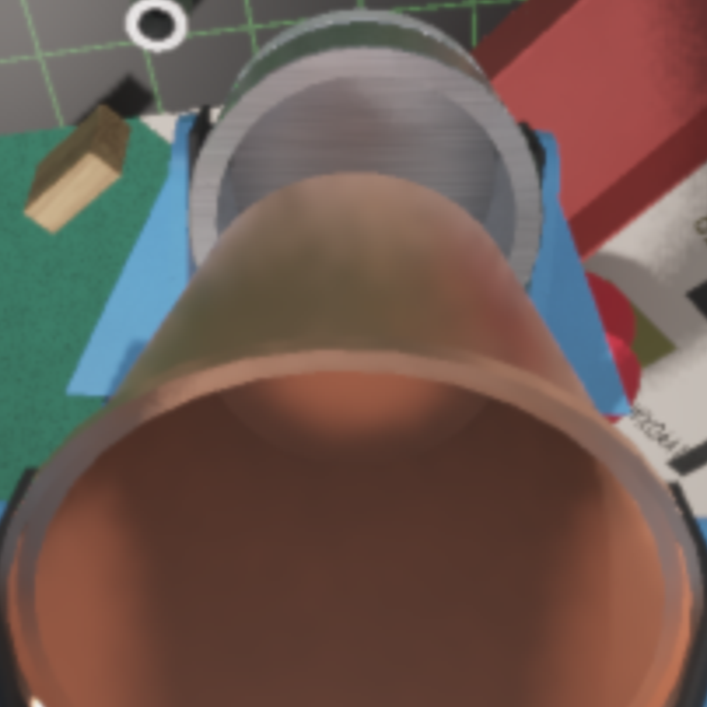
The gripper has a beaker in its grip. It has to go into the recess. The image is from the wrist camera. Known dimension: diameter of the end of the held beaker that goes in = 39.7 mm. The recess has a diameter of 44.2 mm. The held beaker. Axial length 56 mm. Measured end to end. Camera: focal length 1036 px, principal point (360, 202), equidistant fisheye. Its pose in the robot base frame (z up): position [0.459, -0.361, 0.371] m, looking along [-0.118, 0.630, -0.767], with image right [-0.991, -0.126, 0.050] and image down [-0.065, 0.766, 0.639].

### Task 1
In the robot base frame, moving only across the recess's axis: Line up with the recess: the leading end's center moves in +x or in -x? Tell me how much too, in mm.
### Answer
-x, 2 mm

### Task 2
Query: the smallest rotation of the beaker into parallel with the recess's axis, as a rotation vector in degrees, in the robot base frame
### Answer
[1, -1, 0]

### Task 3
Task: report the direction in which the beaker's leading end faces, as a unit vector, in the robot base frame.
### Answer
[-0.10, 0.34, -0.93]

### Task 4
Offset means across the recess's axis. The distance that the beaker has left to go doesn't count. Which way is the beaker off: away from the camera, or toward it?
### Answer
away

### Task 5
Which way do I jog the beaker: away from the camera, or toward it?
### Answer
toward

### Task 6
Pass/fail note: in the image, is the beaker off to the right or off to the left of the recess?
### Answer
Off to the left

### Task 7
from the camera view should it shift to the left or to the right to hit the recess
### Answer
to the right

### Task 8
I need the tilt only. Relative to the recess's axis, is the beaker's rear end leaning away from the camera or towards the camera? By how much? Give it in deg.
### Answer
Away, 1°

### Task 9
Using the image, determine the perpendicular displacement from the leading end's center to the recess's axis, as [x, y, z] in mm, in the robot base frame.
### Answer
[-1.7, -2.9, -1.0]

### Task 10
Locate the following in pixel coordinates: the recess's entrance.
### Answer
(366, 223)

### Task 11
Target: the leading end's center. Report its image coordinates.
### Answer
(355, 330)

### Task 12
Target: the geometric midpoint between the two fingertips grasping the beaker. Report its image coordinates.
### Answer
(350, 562)

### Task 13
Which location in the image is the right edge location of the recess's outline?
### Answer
(516, 217)

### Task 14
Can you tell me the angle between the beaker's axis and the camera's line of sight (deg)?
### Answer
26°

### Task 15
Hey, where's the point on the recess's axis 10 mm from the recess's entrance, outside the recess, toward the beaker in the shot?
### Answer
(368, 248)

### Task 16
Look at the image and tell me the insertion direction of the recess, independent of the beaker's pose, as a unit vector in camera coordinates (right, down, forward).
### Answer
[-0.02, -0.32, 0.95]

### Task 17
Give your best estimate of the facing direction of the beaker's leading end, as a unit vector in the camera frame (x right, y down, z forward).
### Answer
[0.01, -0.33, 0.94]

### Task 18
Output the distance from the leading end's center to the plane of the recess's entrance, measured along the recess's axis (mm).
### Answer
30 mm

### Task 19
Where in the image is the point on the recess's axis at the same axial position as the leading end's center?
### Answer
(371, 308)

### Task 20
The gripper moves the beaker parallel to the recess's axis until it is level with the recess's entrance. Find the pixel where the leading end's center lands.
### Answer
(353, 242)
